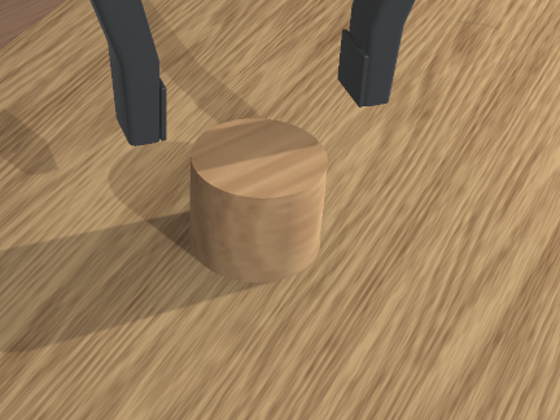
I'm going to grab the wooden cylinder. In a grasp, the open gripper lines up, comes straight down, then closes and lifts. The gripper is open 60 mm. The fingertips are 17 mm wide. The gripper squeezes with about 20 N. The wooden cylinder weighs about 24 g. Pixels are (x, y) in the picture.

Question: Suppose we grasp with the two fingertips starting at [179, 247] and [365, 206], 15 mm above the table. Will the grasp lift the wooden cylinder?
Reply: Yes
